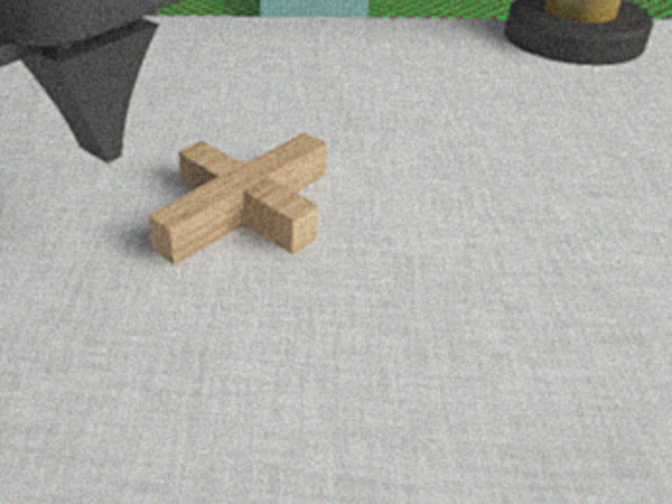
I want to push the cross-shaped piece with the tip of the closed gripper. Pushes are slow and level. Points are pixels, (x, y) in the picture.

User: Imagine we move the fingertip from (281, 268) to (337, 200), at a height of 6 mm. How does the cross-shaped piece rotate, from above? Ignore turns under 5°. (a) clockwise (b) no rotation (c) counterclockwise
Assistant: c
